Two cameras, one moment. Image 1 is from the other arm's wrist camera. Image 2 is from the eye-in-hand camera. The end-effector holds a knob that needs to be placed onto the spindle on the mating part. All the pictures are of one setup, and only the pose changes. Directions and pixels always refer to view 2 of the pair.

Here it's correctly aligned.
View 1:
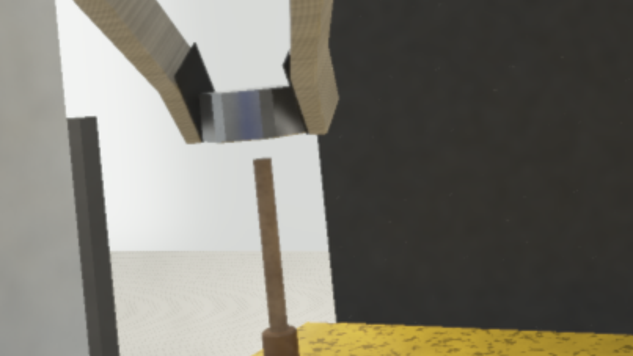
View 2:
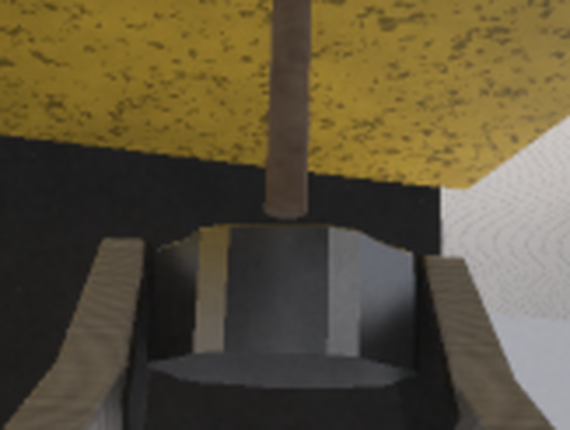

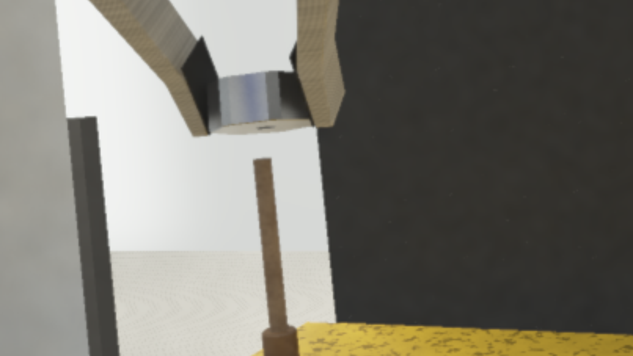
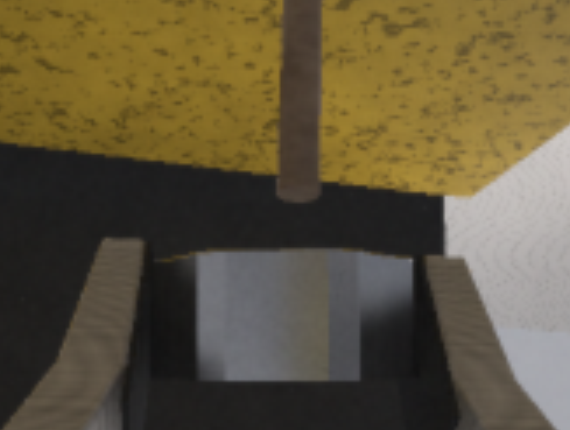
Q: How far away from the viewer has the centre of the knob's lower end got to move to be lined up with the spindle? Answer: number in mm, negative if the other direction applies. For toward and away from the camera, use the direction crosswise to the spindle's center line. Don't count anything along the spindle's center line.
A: -1.1
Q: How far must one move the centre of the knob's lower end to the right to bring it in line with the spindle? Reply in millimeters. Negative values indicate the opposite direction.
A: 1.9
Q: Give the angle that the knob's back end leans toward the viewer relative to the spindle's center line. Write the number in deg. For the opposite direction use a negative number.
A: -10.0
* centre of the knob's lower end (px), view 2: [282, 263]
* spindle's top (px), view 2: [298, 194]
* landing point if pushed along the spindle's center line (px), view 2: [284, 197]

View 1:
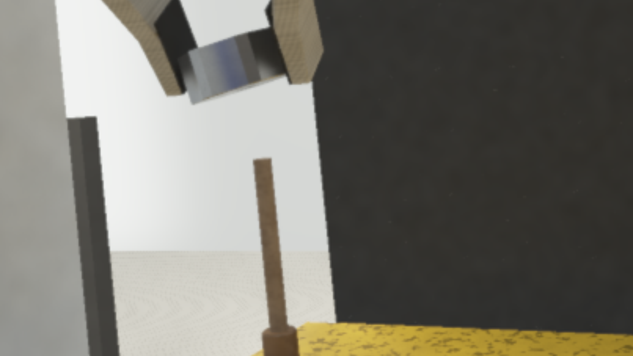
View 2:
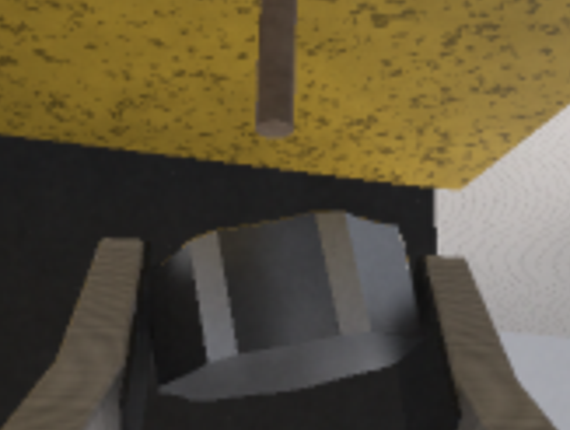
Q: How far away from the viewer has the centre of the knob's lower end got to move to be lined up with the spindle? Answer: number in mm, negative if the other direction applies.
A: 6.3
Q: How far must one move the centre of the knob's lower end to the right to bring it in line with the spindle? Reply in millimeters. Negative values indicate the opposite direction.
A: -0.4
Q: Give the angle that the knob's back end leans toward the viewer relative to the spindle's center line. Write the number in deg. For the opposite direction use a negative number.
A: 1.1
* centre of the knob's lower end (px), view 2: [272, 261]
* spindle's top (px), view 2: [274, 129]
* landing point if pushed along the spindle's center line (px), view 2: [277, 110]

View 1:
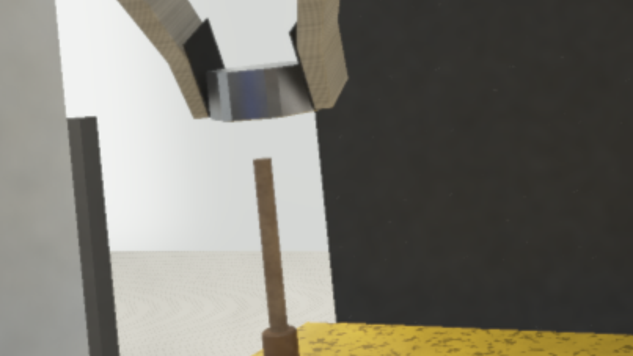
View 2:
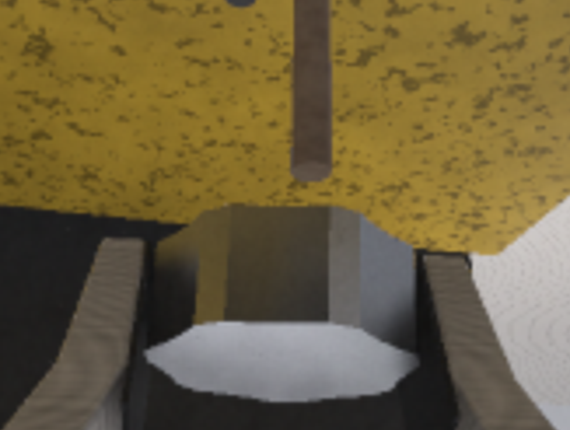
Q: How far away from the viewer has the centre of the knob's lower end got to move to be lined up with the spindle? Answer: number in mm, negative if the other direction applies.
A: 0.5
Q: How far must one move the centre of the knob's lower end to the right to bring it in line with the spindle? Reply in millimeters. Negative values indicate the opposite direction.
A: 3.4
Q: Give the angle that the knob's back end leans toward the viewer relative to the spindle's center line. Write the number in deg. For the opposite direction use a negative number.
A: 2.5
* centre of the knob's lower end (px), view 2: [284, 261]
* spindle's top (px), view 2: [311, 172]
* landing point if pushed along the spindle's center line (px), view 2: [286, 170]
